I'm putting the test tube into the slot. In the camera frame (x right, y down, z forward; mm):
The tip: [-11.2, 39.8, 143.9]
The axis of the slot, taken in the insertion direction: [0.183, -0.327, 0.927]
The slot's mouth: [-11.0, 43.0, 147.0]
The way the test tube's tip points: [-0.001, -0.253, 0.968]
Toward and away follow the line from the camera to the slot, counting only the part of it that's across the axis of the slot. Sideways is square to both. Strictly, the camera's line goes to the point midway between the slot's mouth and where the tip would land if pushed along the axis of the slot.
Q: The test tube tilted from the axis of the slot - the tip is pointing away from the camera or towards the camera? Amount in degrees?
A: away, 8 degrees
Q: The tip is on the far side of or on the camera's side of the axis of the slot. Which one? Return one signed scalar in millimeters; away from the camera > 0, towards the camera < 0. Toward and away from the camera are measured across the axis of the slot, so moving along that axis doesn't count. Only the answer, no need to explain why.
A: -4
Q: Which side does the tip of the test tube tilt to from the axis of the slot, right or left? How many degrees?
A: left, 8 degrees
